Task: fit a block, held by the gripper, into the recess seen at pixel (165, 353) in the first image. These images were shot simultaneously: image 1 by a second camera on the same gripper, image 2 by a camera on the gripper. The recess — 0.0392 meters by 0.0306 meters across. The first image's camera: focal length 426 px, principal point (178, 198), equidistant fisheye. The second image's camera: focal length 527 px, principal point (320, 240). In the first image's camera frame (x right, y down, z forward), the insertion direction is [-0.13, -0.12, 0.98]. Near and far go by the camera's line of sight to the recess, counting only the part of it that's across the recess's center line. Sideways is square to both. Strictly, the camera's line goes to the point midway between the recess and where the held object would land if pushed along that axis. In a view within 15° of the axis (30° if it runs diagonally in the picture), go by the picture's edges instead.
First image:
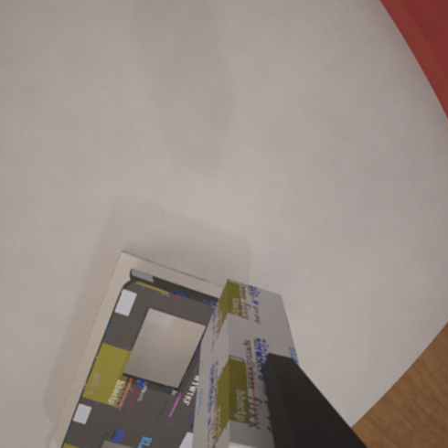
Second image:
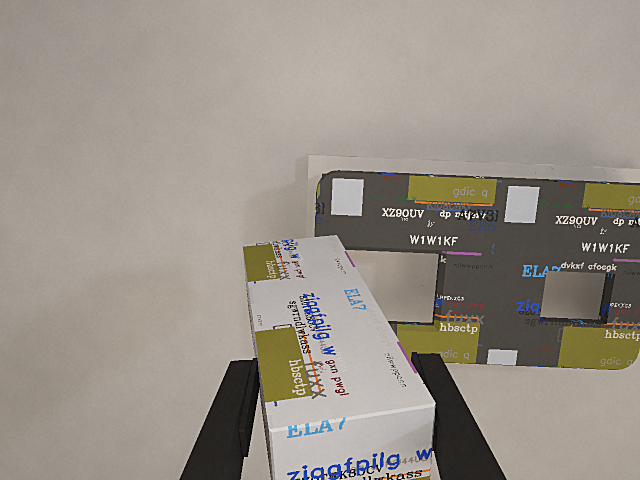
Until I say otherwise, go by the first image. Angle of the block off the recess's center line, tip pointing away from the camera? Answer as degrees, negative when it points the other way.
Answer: -2
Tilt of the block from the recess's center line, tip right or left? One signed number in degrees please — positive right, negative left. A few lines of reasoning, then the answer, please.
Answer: Tip at (240, 318)
50 mm back along its center line: (245, 398)
If it were straight, that would be at (283, 379)
The difference has a component of 41.6 px left
At about 3.24 px/mm, that's 41.6 / 3.24 = 12.8 mm
Its tail end leans asin(12.8 / 50) = 15° that way, so its tip points right
So: 15
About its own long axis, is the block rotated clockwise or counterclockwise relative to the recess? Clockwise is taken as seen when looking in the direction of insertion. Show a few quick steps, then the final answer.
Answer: Across its tip, its midline runs from (214, 311) to (265, 325)
Matched to the recess, that would run from (215, 309) to (264, 327)
So it's rolled about 5° counterclockwise
So: counterclockwise
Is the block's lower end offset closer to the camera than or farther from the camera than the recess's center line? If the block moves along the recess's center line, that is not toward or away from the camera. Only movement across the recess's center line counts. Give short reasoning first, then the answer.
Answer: The first image: tip at (240, 318), recess at (165, 353)
The second image: tip at (291, 270), recess at (389, 289)
Let g be the gap along the axis, d the offset away from the first image's camera, and s the offset to the right in the first image
s ≈ 37.1 mm
In the first image it looks -6.9 mm out along the axis: 0.48 g + 0.86 d - 0.16 s = -6.9
In the second image it looks -28.8 mm across the axis (right is positive): 0.94 d - 0.33 s = -28.8
Solving: g = 29.5 mm, d = -17.6 mm
So: closer
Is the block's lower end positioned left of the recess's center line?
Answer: no
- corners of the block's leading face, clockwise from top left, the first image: (227, 279), (279, 294), (251, 354), (202, 340)
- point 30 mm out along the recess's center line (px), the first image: (172, 385)
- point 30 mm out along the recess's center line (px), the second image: (399, 316)
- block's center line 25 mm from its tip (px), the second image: (303, 306)
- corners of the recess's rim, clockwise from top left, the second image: (343, 250), (441, 255), (434, 327), (339, 323)
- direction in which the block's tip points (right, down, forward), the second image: [-0.19, -0.38, 0.91]
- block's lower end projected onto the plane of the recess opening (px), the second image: (296, 249)
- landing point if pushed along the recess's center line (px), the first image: (223, 294)
